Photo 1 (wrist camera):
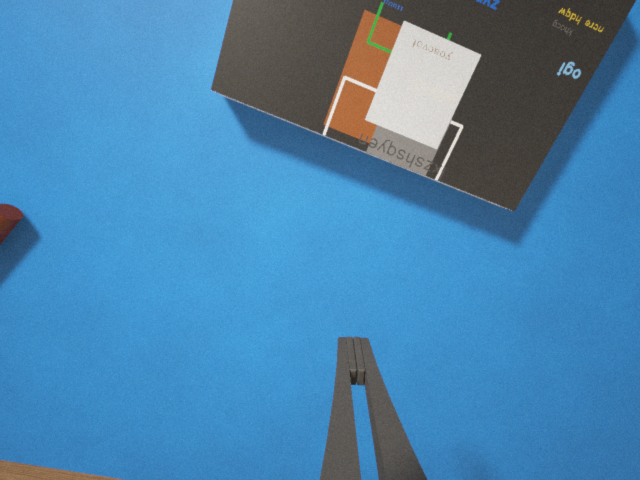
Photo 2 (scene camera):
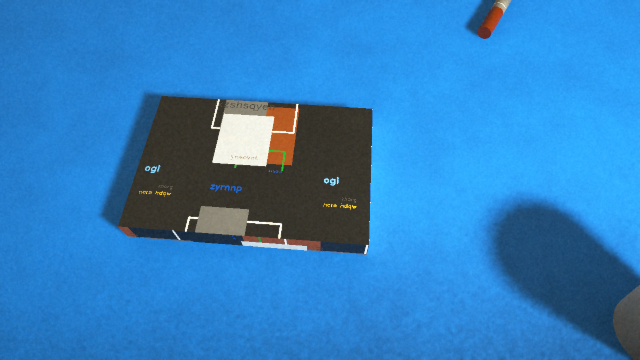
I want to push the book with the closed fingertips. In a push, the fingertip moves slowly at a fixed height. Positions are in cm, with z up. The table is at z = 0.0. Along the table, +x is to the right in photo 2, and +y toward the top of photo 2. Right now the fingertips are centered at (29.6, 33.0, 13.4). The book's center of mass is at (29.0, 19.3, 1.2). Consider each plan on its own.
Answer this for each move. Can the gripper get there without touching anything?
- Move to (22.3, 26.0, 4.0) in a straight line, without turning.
Yes.
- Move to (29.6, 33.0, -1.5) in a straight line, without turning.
No.
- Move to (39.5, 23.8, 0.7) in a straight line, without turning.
No.
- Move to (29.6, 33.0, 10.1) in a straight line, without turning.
Yes.
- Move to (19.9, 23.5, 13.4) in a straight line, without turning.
Yes.
